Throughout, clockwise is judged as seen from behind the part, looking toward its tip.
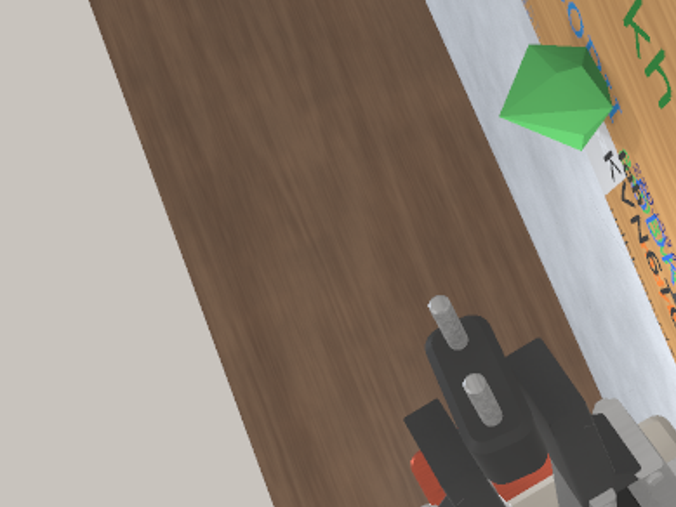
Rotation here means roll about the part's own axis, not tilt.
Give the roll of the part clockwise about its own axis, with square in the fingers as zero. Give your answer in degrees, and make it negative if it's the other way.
-7
